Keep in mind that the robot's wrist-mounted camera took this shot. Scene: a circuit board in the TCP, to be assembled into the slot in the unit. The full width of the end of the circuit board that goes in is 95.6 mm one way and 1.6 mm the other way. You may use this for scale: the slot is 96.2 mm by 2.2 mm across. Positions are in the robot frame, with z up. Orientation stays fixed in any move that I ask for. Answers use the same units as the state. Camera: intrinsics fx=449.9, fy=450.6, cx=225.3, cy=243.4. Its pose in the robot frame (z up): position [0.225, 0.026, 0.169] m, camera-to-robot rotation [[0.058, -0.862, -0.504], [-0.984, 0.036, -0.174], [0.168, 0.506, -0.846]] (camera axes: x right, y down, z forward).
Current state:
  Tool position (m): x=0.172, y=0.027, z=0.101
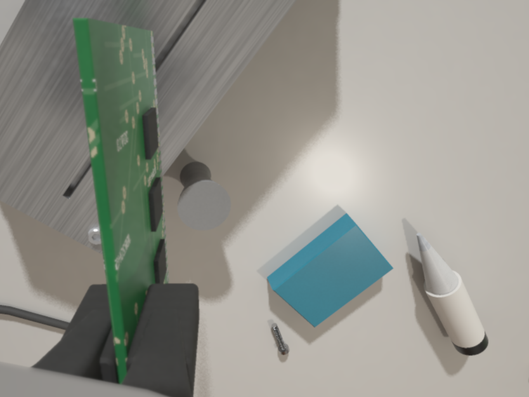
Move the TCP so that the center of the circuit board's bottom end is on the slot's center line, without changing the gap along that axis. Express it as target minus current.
x=0.036, y=0.000, z=0.000
